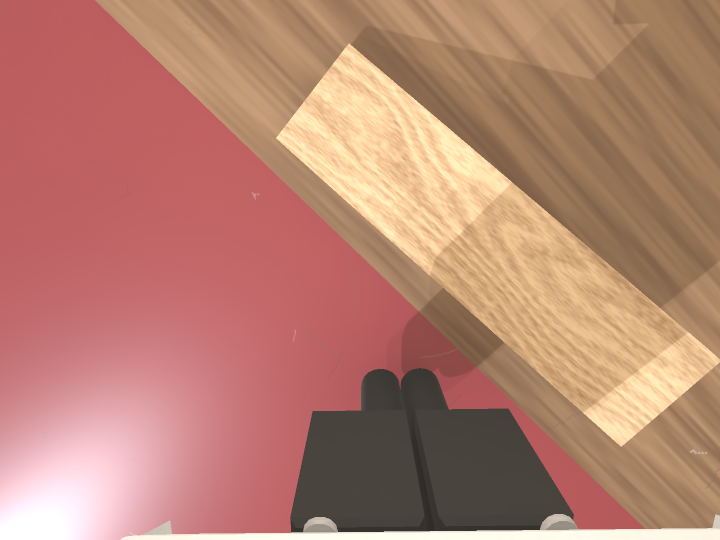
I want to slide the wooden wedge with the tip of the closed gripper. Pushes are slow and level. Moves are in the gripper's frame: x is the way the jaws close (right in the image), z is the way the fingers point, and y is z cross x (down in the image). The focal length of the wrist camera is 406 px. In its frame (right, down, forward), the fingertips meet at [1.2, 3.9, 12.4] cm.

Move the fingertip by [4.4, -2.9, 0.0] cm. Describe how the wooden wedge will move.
It slides, and turns counterclockwise by about 25° (seen from above).

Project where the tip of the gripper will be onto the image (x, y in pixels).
[552, 304]

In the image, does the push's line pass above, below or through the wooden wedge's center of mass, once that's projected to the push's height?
Below it

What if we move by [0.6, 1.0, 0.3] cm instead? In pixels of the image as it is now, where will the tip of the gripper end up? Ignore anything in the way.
[416, 418]

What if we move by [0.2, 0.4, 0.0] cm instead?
[405, 408]
